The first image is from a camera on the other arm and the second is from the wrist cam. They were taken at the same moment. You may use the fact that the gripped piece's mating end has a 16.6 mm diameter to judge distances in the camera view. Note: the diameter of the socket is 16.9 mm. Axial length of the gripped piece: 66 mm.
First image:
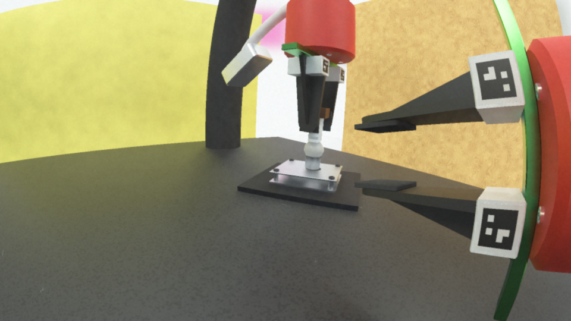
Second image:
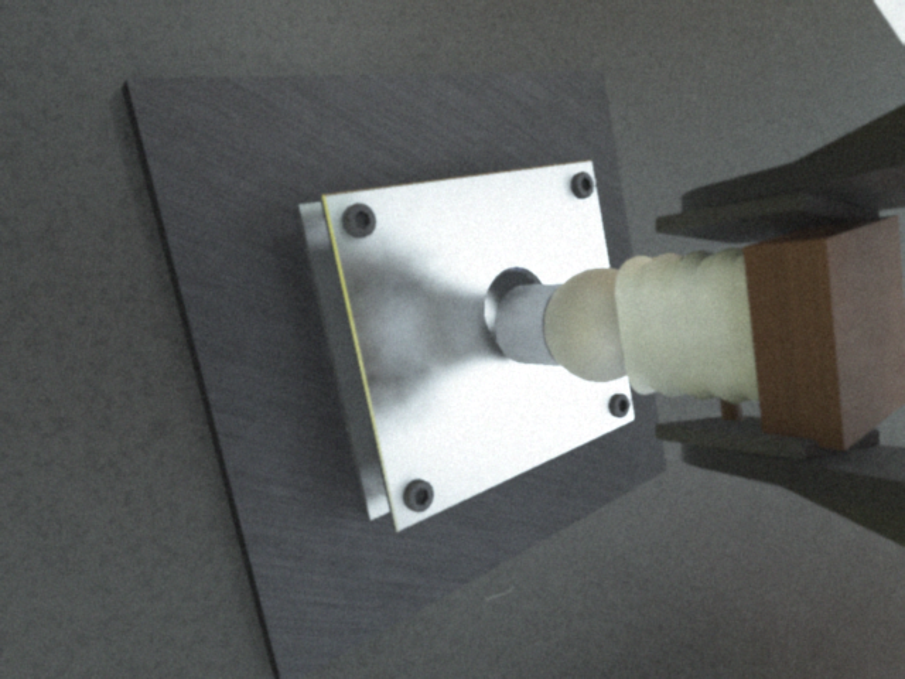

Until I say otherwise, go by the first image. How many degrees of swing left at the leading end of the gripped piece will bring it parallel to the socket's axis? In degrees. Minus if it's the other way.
-1
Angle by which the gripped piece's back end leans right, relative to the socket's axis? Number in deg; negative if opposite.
1
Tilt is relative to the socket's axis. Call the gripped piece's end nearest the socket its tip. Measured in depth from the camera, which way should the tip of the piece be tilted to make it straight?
Toward the camera
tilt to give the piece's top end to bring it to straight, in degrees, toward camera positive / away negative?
-2°
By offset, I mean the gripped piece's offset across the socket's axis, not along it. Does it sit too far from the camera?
No.
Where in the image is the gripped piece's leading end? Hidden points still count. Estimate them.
(312, 167)
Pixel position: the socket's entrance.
(313, 168)
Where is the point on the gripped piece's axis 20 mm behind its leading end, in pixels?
(313, 150)
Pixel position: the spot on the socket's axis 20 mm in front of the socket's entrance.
(314, 150)
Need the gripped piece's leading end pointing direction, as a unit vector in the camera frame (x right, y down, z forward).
[-0.07, 0.96, 0.26]
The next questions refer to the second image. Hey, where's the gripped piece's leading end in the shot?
(523, 324)
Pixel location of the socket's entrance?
(518, 309)
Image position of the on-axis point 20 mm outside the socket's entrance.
(587, 305)
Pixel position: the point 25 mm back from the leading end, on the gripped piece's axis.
(618, 325)
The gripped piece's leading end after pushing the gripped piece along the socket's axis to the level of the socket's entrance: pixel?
(518, 325)
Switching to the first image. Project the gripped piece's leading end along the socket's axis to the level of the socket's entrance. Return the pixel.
(312, 168)
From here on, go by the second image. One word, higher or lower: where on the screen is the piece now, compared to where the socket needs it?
lower
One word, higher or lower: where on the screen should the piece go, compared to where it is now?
higher
